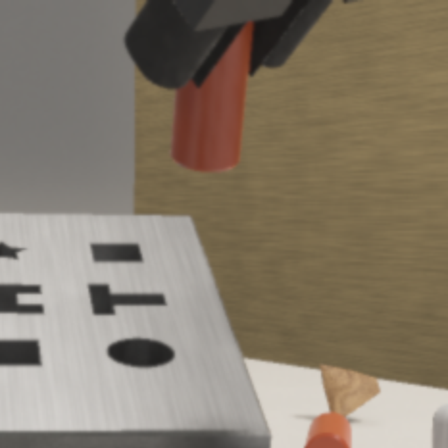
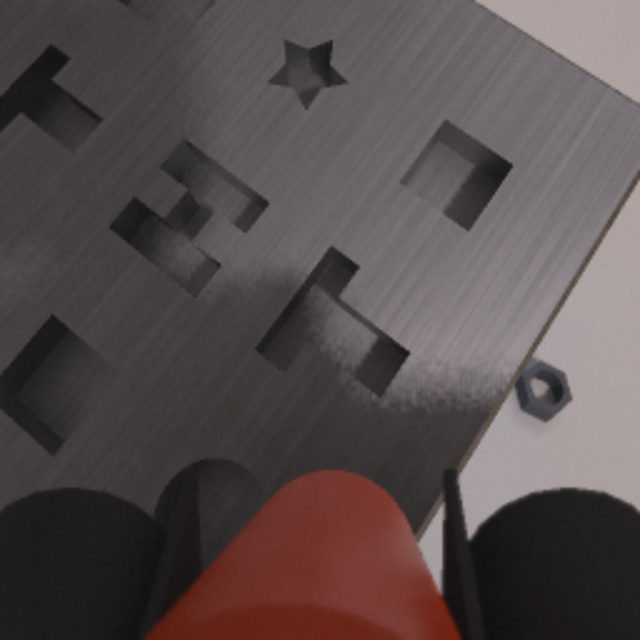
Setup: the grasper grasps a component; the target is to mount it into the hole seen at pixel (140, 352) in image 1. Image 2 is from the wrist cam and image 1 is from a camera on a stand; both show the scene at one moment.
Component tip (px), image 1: [204, 161]
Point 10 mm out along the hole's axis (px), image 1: [143, 309]
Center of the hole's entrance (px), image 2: [211, 523]
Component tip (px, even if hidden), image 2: [331, 566]
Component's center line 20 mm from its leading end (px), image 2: [322, 622]
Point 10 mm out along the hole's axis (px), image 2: [197, 533]
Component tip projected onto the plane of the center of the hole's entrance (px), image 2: [339, 517]
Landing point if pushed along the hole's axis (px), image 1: [192, 332]

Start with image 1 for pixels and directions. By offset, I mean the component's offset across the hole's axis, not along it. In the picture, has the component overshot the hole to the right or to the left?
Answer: It has overshot to the right.

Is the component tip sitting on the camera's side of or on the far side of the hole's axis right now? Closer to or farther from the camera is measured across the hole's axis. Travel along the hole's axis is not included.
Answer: Far side

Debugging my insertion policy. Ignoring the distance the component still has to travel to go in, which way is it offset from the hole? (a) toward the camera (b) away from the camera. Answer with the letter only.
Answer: b

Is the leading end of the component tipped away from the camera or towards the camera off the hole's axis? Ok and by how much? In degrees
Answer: Away, 1 degree

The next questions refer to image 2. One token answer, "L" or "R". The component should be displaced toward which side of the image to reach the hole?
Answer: L
